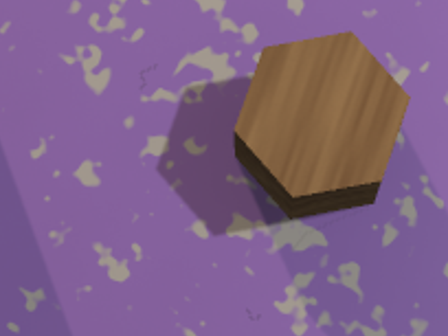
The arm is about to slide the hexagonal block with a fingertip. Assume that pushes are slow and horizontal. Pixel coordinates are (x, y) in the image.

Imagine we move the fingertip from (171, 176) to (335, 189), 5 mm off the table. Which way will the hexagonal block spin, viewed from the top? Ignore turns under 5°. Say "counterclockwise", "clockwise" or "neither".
counterclockwise

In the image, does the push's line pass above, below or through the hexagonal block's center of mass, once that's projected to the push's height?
Below it

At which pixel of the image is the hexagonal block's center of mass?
(320, 127)

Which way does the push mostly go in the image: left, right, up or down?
right
